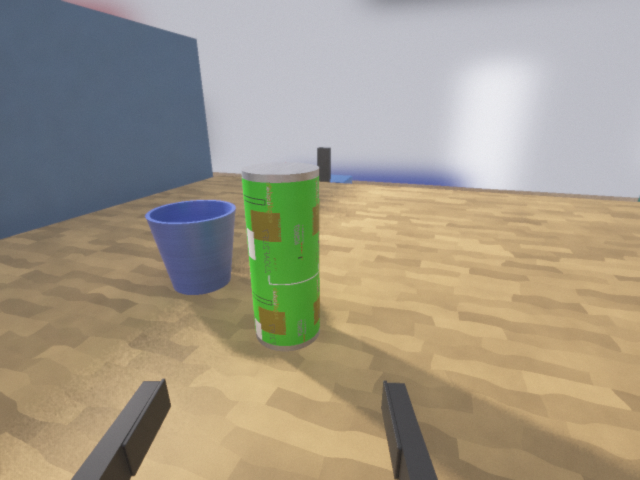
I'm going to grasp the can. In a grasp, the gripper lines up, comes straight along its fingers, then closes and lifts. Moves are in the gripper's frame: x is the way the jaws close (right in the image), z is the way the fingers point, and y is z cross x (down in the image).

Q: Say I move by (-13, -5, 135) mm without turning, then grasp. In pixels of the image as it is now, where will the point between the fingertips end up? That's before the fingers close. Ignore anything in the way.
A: (283, 241)

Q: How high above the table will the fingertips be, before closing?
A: 82 mm

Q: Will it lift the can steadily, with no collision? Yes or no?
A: Yes
